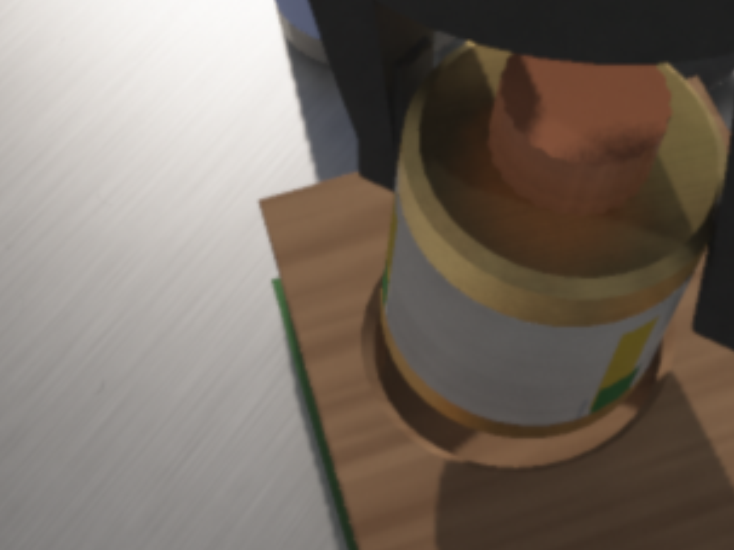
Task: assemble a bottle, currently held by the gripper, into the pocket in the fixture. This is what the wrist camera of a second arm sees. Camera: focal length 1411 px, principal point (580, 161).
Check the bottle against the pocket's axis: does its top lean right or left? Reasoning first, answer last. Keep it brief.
Bottom at (518, 314)
50 mm back along its center line: (569, 148)
If it were straight, that would be at (507, 119)
The difference has a component of 60.2 px right
At about 7.14 px/mm, that's 60.2 / 7.14 = 8.4 mm
Its top leans asin(8.4 / 50) = 10° that way, so its bottom points left
Answer: right
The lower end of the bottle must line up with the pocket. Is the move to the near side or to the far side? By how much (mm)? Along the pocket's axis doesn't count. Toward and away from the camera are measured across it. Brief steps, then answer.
Bottom at (518, 314), pocket at (518, 328)
Gap along the axis ≈ 8.7 mm
Pushed straight in, it lands at (520, 342)
Its miss has a component of 13.3 px to the near side
Scale that way ≈ 4.9 px/mm
Offset = 13.3 / 4.9 = 2.7 mm
Answer: 2.7 mm to the far side
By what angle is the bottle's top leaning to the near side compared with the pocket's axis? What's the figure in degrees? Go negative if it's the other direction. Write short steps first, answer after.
Bottom at (518, 314)
50 mm back along its center line: (569, 148)
If it were straight, that would be at (507, 119)
The difference has a component of 27.9 px to the near side
At about 5.43 px/mm, that's 27.9 / 5.43 = 5.1 mm
Its top leans asin(5.1 / 50) = 6° that way, so its bottom points to the far side
Answer: 6
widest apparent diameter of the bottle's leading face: 251 px
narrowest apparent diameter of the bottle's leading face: 221 px
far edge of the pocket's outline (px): (511, 213)
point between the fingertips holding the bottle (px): (555, 247)
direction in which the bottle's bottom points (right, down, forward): [-0.18, 0.55, 0.81]
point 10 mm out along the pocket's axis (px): (516, 296)
